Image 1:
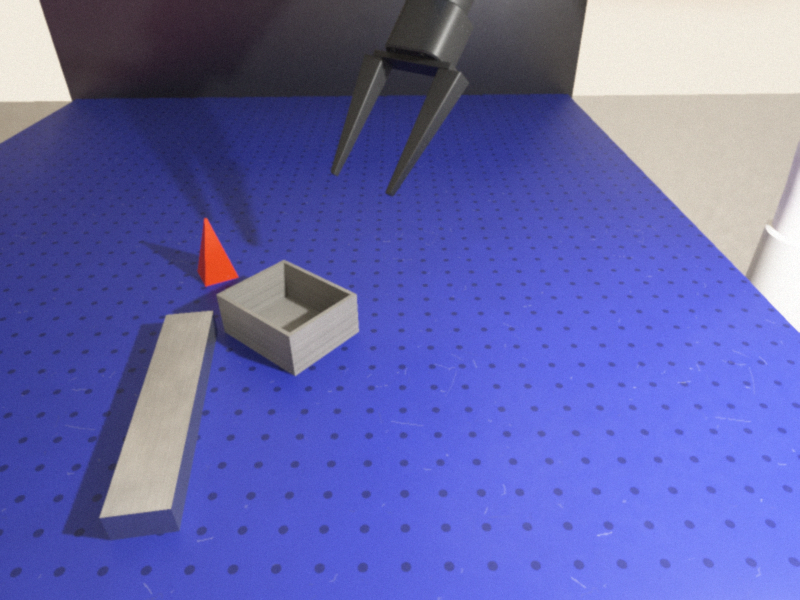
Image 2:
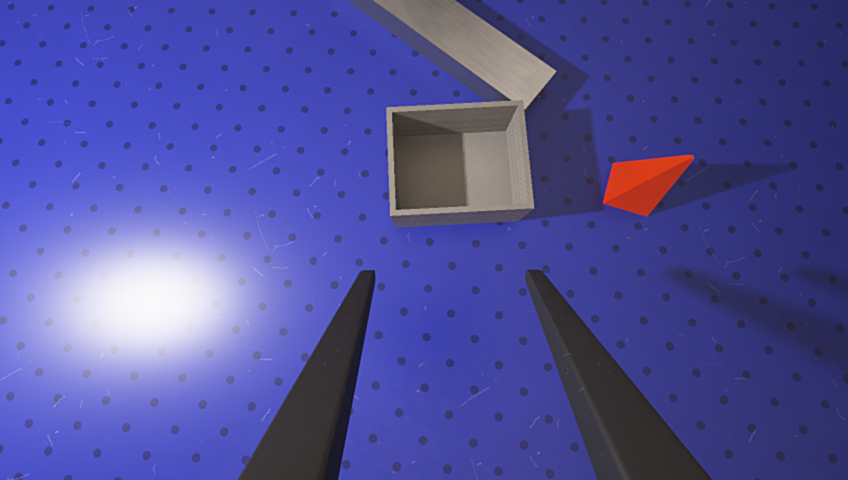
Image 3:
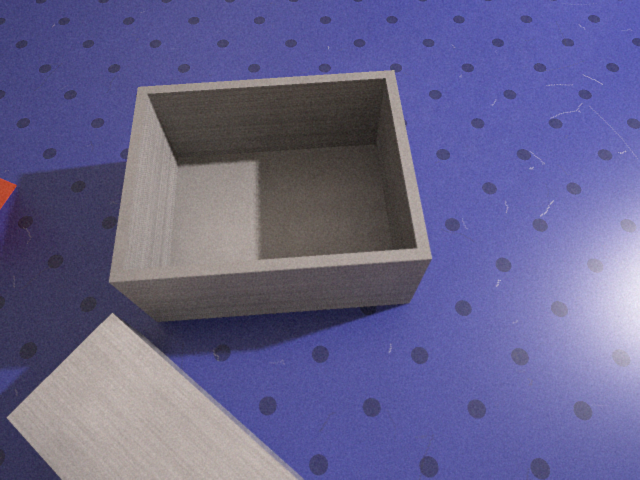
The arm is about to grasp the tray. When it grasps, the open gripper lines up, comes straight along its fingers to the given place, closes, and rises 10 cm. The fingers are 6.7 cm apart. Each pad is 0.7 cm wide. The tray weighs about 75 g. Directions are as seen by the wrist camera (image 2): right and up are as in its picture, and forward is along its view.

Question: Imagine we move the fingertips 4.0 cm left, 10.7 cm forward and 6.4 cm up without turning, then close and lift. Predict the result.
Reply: It's held firmly, and lifts cleanly.
